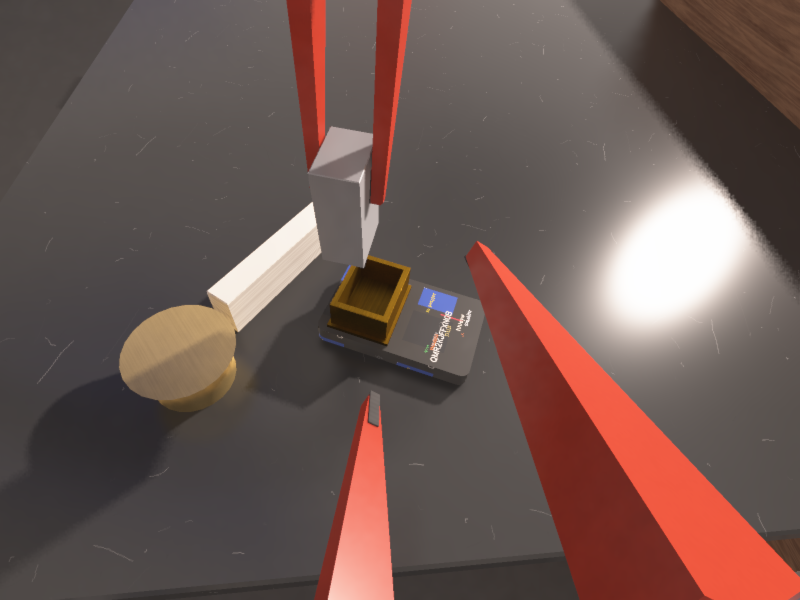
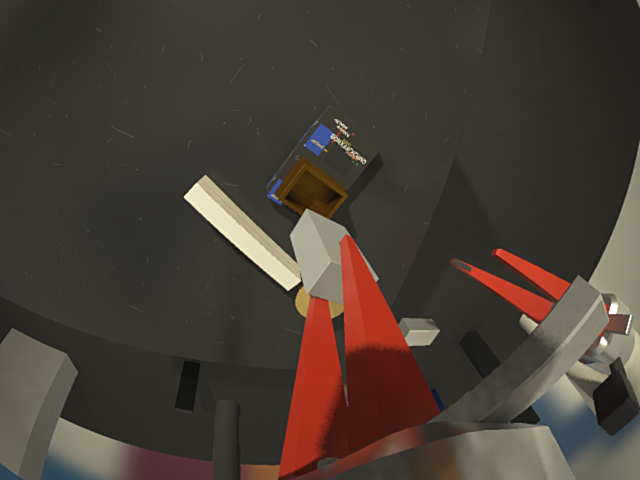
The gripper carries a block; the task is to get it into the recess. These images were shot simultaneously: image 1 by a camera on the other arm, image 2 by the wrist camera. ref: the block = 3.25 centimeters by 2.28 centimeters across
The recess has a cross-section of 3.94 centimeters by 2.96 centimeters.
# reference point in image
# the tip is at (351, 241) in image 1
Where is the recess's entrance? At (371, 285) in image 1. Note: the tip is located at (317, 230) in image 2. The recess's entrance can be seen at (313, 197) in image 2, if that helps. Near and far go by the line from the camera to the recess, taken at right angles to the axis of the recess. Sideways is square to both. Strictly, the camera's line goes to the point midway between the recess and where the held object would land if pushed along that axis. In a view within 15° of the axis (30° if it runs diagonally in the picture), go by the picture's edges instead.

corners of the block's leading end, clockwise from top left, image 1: (340, 217), (377, 224), (363, 267), (323, 259)
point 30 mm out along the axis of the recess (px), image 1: (373, 252)
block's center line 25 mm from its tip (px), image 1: (348, 209)
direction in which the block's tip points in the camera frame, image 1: [-0.04, 0.53, 0.85]
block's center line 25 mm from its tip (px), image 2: (326, 249)
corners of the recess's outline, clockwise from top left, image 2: (305, 169), (342, 196), (321, 223), (284, 198)
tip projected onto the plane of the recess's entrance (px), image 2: (310, 211)
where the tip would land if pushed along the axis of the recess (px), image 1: (352, 285)
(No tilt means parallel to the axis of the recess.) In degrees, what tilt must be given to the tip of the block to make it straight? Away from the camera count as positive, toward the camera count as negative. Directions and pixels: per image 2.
+5°
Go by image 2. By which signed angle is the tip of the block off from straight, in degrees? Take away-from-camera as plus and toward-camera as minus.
-5°
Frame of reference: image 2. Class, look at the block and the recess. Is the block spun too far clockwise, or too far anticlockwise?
anticlockwise
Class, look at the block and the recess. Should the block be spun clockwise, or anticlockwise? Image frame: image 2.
clockwise
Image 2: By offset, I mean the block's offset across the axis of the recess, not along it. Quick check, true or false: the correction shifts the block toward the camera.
True
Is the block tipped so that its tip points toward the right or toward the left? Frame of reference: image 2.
Its tip points toward the left.
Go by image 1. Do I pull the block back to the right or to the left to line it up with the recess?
right
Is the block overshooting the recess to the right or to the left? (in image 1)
left
